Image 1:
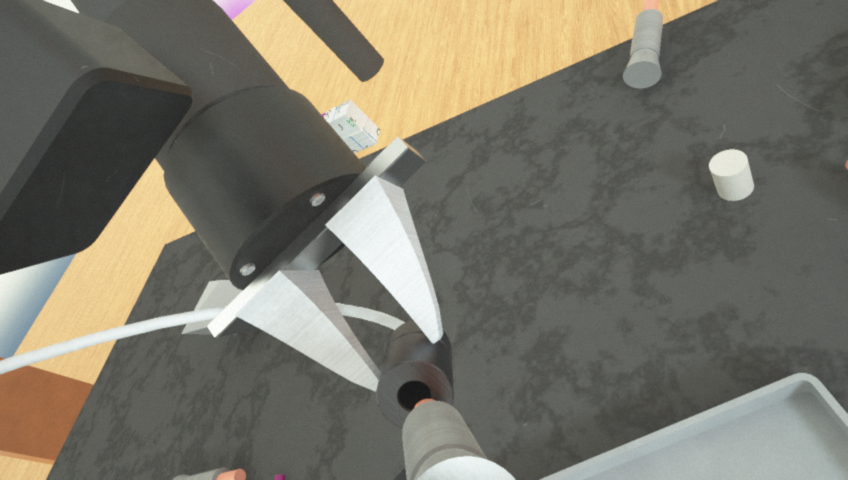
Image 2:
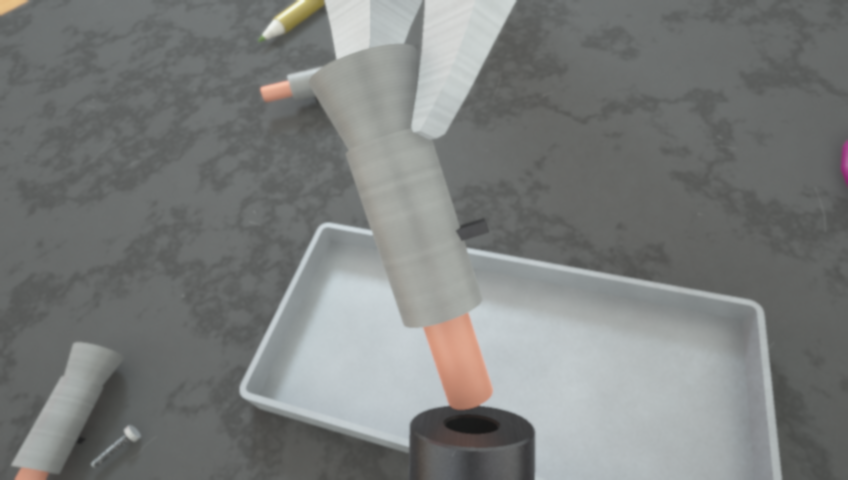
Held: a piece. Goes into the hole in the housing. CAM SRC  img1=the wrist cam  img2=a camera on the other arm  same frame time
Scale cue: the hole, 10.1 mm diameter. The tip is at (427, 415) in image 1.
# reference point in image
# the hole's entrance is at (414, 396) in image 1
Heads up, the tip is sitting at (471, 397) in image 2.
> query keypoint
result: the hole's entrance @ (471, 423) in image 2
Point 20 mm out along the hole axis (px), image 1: (410, 438)
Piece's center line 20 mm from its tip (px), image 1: (434, 435)
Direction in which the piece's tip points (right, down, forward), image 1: [-0.08, 0.11, 0.99]
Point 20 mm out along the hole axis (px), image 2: (472, 318)
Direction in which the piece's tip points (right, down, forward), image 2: [0.31, 0.95, 0.09]
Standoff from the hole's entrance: 3.3 mm
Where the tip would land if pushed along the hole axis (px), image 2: (470, 413)
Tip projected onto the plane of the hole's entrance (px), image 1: (428, 408)
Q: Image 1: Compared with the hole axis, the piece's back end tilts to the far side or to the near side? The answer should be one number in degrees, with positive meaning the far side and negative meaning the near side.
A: -20
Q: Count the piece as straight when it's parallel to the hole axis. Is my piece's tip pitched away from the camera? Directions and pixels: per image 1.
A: Yes.
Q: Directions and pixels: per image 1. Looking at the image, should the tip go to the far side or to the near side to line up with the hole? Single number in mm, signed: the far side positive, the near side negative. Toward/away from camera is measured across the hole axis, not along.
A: -3.8
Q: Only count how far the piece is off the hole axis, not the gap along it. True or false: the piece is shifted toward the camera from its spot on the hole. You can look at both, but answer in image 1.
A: False
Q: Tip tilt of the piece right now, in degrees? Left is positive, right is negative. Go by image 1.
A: +5°
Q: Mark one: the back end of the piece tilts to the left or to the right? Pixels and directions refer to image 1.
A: right
